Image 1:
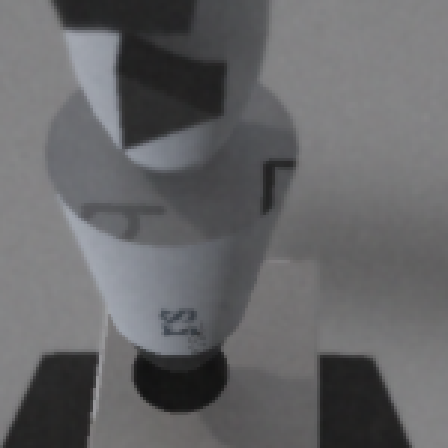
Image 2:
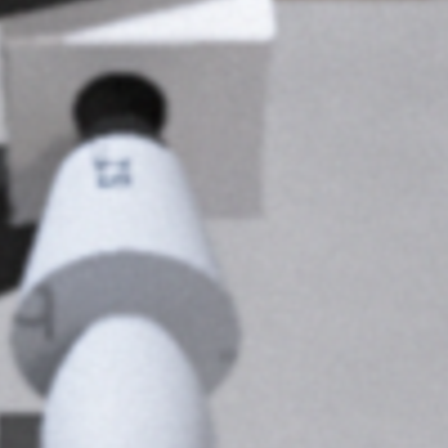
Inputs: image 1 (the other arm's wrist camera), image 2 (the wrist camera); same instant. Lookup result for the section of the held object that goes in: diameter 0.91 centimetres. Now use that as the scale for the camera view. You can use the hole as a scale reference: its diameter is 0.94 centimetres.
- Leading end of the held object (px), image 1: (179, 341)
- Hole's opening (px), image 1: (180, 371)
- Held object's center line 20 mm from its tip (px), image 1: (174, 209)
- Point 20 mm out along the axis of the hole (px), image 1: (175, 249)
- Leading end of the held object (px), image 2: (120, 145)
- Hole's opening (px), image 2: (120, 112)
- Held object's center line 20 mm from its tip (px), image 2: (124, 280)
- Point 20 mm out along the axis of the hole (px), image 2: (123, 241)
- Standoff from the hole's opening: 5.4 mm
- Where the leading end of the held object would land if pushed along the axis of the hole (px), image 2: (120, 112)
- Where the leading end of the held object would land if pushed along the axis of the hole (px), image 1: (180, 371)
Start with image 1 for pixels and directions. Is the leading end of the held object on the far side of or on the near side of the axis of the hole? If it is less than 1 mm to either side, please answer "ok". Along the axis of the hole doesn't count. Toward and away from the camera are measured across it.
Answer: ok
